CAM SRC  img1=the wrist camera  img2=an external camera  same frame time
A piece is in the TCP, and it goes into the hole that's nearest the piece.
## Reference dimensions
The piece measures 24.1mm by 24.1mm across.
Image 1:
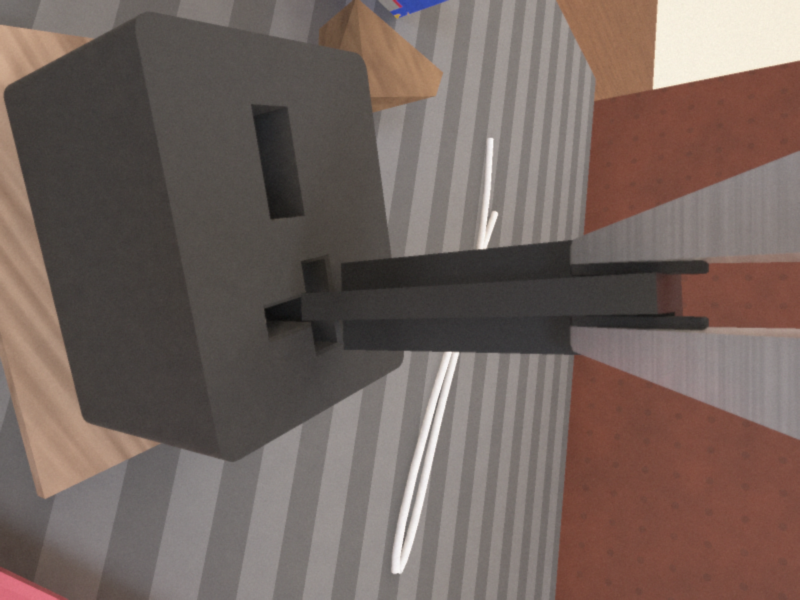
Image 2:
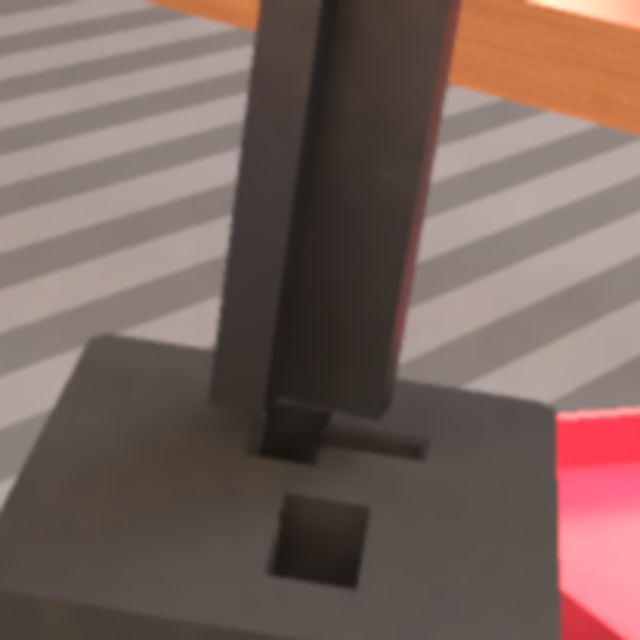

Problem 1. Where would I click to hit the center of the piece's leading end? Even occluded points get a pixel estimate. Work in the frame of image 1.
(333, 306)

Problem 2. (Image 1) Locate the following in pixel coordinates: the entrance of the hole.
(303, 311)

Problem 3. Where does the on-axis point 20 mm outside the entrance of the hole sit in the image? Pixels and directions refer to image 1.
(361, 312)

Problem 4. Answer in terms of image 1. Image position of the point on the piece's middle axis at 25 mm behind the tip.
(409, 303)

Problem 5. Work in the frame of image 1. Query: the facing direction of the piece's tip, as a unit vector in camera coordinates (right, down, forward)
[-0.81, 0.04, 0.59]

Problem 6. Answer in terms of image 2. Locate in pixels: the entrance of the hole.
(340, 436)

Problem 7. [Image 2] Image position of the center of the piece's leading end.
(309, 394)

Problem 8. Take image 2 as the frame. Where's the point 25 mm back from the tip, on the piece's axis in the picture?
(333, 236)

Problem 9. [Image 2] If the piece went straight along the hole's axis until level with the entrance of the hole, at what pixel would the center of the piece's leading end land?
(303, 430)

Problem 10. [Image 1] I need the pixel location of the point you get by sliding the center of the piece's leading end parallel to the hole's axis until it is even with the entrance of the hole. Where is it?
(317, 306)

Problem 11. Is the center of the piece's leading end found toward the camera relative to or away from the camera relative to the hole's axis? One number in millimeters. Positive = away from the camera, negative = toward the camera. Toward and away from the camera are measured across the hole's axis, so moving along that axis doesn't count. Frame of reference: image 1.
5.5

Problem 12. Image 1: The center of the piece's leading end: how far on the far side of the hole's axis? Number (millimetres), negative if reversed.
5.5

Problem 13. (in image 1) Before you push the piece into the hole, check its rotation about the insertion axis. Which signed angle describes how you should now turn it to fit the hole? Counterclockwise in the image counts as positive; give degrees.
+13°

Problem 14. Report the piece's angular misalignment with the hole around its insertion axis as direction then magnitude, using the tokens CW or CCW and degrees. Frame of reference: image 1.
CW 13

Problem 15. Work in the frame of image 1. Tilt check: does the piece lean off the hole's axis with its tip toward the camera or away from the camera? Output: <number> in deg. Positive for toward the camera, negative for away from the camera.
-1
